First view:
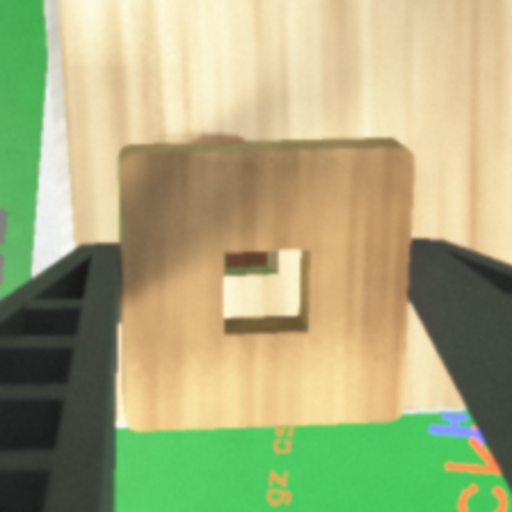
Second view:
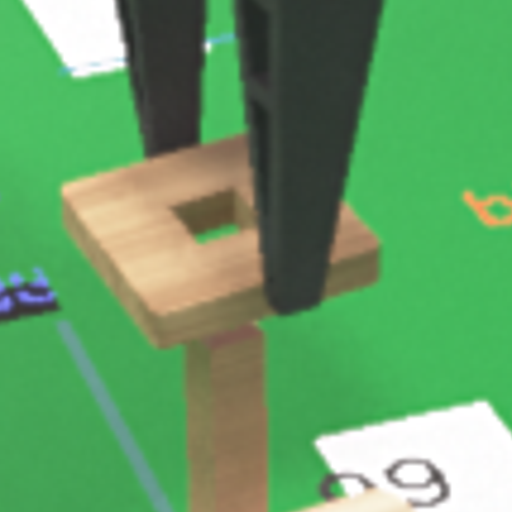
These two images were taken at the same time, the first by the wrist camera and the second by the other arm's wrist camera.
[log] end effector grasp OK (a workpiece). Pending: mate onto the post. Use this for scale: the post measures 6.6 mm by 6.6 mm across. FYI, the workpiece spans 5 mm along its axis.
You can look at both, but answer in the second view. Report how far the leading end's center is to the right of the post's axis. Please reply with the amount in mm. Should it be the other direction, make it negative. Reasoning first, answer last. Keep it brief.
Leading end at (217, 253), post at (223, 318)
Gap along the axis ≈ 8.8 mm
Pushed straight on, it lands at (219, 321)
Its miss has a component of 3.8 px to the left
Scale that way ≈ 9.34 px/mm
Offset = 3.8 / 9.34 = 0.4 mm
Final answer: -0.4
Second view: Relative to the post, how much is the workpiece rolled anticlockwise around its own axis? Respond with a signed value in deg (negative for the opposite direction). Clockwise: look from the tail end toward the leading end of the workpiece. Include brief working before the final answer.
Across its leading end, its midline runs from (107, 286) to (326, 220)
Matched to the post, that would run from (109, 289) to (323, 217)
So it's rolled about 2° clockwise
Final answer: -2
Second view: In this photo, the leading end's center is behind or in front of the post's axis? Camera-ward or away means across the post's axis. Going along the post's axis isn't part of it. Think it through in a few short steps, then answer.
The second view: leading end at (217, 253), post at (223, 318)
The first view: leading end at (258, 276), post at (245, 246)
Let g be the gap along the axis, d the offset away from the second view's camera, and s the offset to the right in the second view
s ≈ -0.4 mm
In the second view it looks 7.0 mm out along the axis: 0.83 g + 0.55 d = 7.0
In the first view it looks 3.0 mm out along the axis: 0.25 g - 0.65 d - 0.71 s = 3.0
Solving: g = 8.9 mm, d = -0.7 mm
Final answer: In front
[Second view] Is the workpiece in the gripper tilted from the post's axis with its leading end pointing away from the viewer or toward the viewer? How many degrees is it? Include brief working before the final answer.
If it were straight, the workpiece would be seen about 58° from end-on
It's seen about 53° from end-on
Its tail end leans 58 - 53 = 5° toward the viewer, so its leading end points away from the viewer
Final answer: 5° away
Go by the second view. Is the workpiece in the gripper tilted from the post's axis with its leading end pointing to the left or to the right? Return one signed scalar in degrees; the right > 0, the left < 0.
0
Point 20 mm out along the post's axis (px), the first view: (264, 303)
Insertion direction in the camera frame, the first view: [0.01, -0.26, 0.97]
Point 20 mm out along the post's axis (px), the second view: (218, 158)
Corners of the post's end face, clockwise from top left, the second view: (197, 314), (231, 304), (249, 322), (215, 332)
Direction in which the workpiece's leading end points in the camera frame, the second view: [0.12, 0.79, 0.60]
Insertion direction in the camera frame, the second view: [0.11, 0.83, 0.54]
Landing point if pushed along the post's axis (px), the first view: (250, 253)
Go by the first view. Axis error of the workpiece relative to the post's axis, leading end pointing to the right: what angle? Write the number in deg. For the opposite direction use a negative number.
-4
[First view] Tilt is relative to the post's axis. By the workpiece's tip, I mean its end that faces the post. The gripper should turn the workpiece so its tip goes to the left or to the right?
So the tip goes to the right.
